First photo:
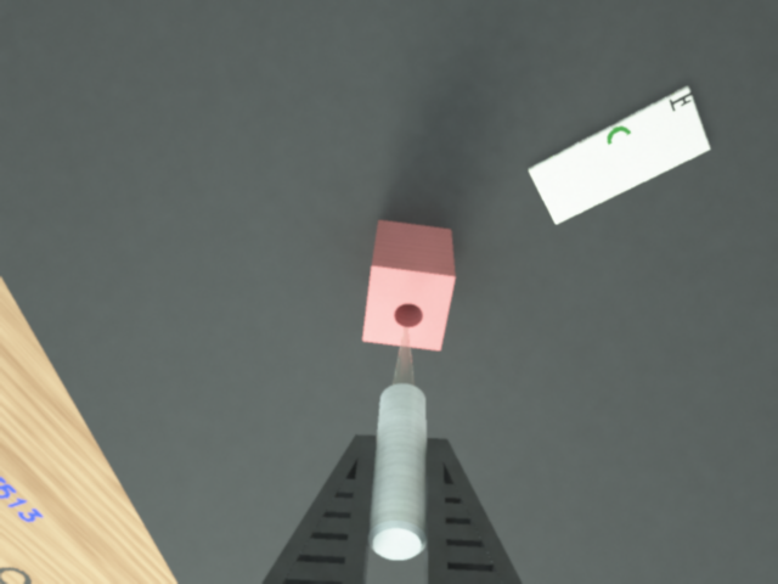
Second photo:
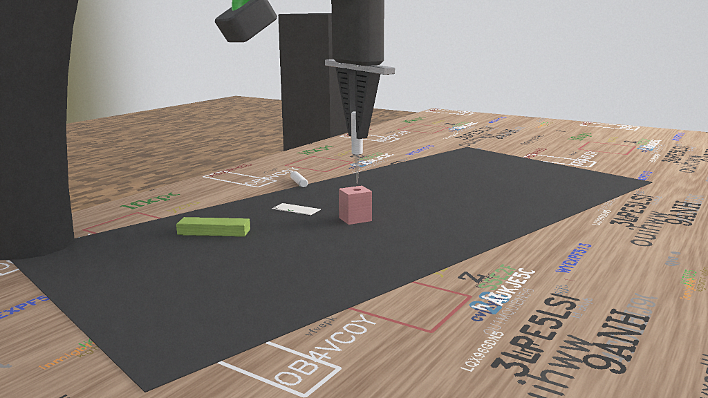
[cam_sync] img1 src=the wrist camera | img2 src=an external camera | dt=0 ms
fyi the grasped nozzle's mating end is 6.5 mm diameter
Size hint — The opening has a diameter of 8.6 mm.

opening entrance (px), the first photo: (408, 315)
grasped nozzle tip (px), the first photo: (406, 329)
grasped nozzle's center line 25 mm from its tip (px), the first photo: (403, 384)
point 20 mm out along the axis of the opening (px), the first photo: (407, 355)
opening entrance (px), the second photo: (356, 189)
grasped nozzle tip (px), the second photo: (357, 183)
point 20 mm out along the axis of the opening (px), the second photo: (356, 170)
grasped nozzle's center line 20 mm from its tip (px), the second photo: (357, 164)
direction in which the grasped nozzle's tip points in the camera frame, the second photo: [0.01, 0.96, 0.29]
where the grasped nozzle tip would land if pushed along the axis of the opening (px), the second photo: (357, 189)
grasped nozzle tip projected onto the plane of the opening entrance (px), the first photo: (406, 316)
